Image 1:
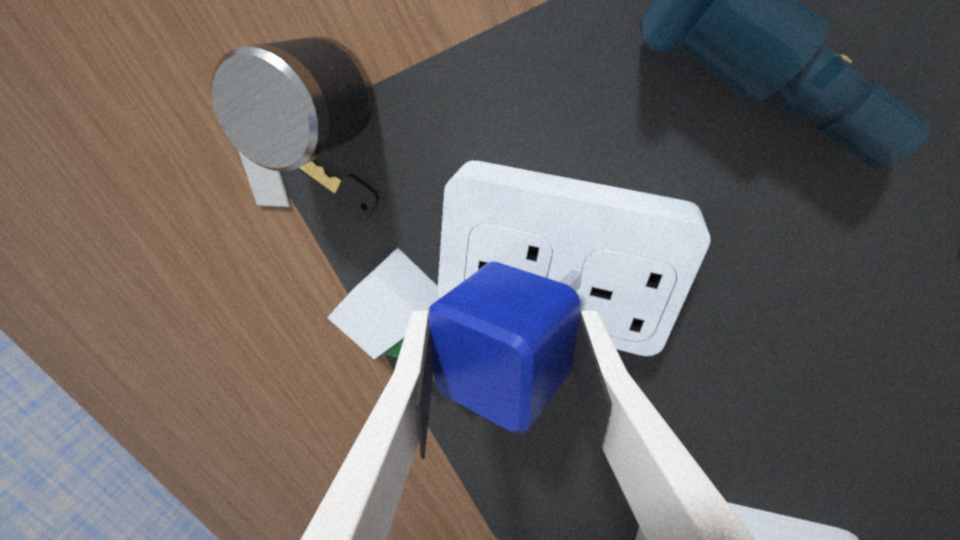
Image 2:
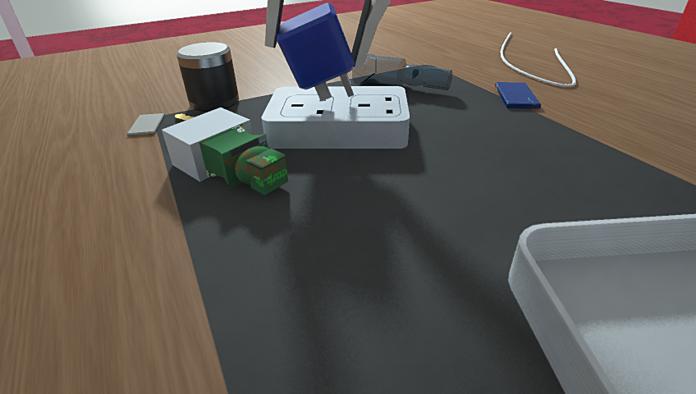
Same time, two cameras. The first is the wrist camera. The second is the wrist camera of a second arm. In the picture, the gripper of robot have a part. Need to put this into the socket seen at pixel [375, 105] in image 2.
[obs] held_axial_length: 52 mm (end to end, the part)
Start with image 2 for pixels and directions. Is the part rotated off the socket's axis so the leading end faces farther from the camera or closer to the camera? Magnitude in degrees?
1° farther
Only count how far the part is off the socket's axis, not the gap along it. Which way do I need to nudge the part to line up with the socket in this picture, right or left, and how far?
Right, 26 mm
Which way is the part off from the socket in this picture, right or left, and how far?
Left, 26 mm
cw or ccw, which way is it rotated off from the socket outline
ccw
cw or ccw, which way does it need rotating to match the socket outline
cw
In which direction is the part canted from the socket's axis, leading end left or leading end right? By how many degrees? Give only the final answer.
20° right
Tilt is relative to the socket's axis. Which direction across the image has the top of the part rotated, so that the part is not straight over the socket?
Left
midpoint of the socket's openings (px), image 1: (620, 298)
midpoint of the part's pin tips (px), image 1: (551, 294)
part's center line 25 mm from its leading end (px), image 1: (518, 327)
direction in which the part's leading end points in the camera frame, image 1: [0.58, -0.42, 0.69]
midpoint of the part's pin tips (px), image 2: (336, 94)
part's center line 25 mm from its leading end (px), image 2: (321, 60)
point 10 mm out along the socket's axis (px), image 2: (375, 91)
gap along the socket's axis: 8 mm
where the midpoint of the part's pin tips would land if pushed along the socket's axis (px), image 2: (337, 105)
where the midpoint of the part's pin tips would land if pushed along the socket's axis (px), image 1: (554, 283)
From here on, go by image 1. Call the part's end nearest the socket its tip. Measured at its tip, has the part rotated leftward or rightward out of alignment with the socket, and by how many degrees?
Rightward, 20°
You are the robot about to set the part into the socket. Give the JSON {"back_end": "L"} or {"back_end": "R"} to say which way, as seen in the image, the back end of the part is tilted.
{"back_end": "L"}
